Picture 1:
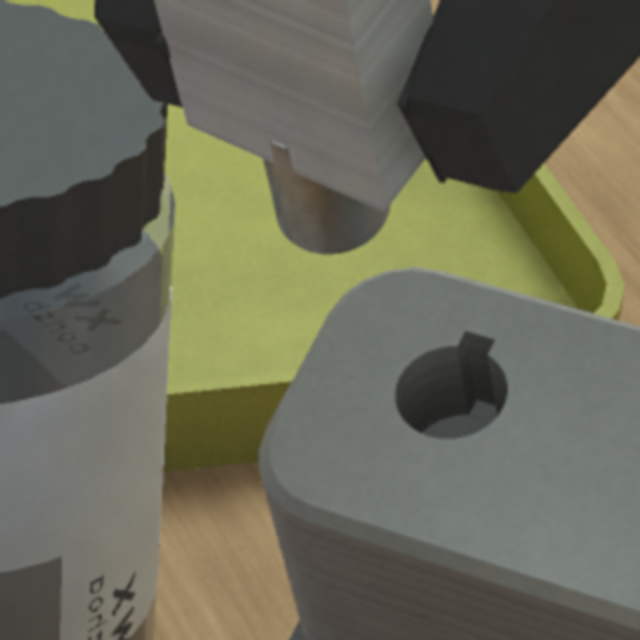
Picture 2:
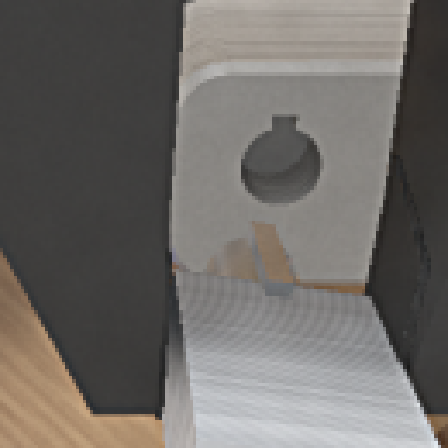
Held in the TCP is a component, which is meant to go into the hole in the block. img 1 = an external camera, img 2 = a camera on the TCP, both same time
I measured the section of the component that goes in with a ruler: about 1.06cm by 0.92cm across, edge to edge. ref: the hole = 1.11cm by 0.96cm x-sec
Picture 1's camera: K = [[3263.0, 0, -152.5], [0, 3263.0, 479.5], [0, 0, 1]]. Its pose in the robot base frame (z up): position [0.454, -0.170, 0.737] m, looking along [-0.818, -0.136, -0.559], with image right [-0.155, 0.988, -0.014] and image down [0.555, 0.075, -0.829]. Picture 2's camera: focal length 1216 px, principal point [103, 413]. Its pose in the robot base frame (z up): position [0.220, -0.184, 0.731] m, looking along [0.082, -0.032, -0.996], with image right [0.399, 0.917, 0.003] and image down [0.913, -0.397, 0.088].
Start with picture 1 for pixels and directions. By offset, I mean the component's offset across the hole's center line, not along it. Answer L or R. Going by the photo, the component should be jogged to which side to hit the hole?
R
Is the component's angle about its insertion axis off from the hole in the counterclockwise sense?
No.
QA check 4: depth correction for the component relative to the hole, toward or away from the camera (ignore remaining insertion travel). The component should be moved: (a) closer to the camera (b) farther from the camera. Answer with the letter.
a
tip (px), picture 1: [333, 210]
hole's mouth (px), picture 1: [451, 392]
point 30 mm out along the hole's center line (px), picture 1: [413, 179]
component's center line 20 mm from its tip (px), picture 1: [301, 51]
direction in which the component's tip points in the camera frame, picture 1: [0.24, 0.53, 0.81]
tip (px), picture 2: [248, 276]
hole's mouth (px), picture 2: [281, 167]
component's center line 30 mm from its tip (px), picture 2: [291, 436]
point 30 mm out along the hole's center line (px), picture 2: [321, 274]
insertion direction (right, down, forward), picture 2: [0.00, -0.52, 0.86]
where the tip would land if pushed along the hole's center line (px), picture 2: [225, 184]
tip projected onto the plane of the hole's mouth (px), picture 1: [372, 390]
